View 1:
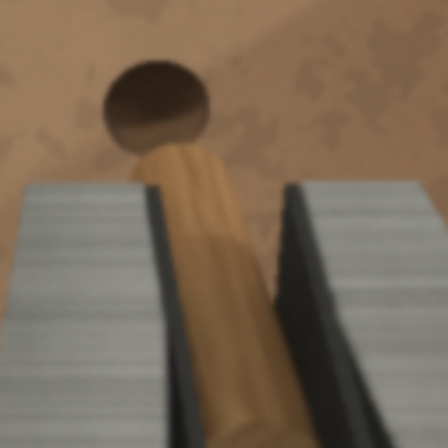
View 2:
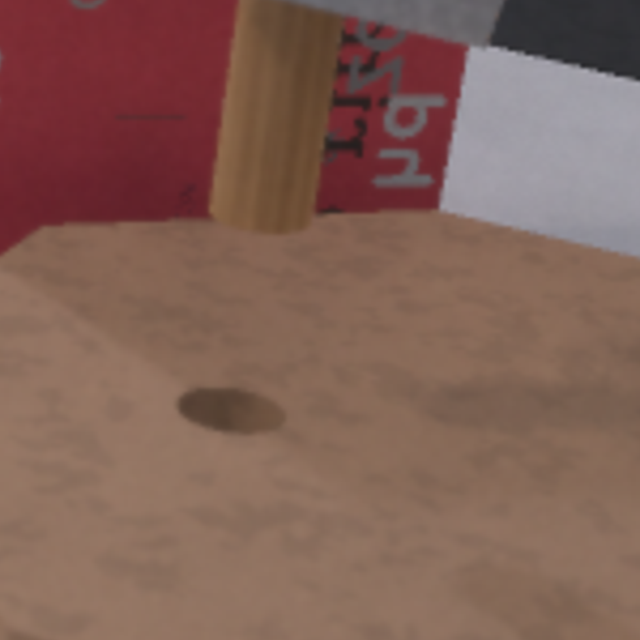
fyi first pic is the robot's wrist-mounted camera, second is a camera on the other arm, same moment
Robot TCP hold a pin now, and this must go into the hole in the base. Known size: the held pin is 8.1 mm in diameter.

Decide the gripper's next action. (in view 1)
It's lined up and straight, so push it straight in.
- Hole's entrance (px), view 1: x=156, y=109
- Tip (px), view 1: x=179, y=191
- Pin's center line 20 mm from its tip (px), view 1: x=211, y=309
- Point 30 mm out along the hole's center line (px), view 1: x=197, y=264
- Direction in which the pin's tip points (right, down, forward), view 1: [0.05, -0.36, 0.93]
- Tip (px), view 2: x=260, y=215
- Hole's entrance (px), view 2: x=231, y=410
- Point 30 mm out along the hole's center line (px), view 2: x=284, y=58
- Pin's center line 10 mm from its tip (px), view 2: x=278, y=94
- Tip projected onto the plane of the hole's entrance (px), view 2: x=231, y=410
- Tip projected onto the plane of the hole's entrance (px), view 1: x=157, y=109

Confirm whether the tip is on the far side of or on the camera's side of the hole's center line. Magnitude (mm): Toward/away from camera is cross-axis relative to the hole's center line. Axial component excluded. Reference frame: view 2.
0.1 mm to the far side
